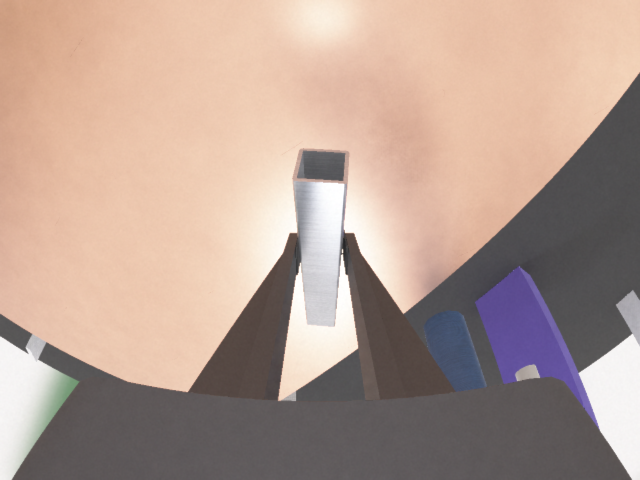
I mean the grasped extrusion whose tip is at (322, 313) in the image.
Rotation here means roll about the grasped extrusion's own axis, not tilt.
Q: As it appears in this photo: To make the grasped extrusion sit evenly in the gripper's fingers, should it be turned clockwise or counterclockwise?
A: counterclockwise
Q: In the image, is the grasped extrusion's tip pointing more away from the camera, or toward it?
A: away
